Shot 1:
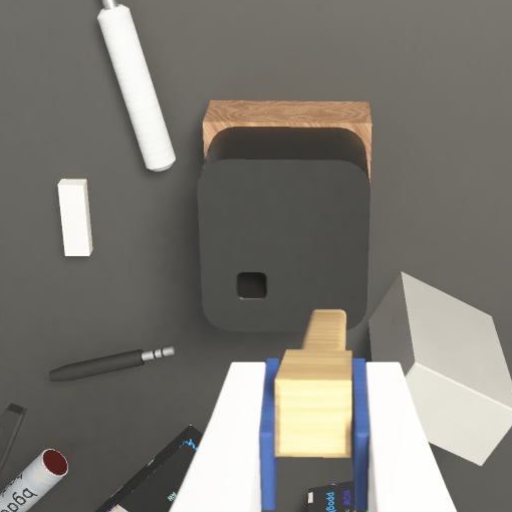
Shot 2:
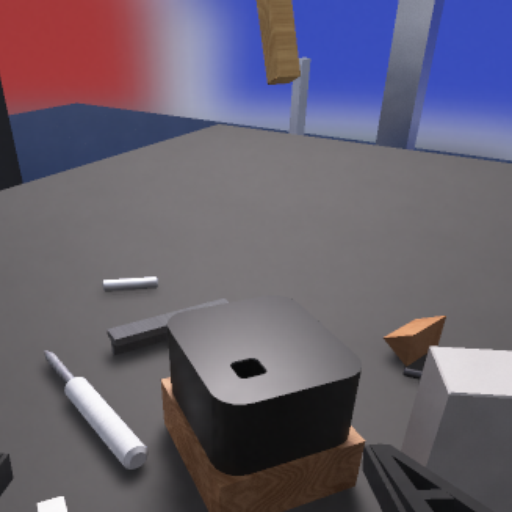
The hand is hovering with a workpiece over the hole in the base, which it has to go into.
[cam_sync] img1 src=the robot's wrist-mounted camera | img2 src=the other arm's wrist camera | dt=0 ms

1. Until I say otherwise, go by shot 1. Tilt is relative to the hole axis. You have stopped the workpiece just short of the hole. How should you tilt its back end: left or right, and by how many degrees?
Right, 4°
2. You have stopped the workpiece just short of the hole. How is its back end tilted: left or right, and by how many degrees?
Left, 4°
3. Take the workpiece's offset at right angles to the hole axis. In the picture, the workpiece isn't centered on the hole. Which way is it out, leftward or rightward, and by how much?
Rightward, 23.2 mm
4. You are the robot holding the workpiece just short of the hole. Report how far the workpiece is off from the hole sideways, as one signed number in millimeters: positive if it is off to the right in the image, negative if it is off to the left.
+23.2 mm
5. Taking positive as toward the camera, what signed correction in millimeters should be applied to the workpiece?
-36.8 mm
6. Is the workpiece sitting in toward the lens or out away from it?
in
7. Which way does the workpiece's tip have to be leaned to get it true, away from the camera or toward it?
Toward
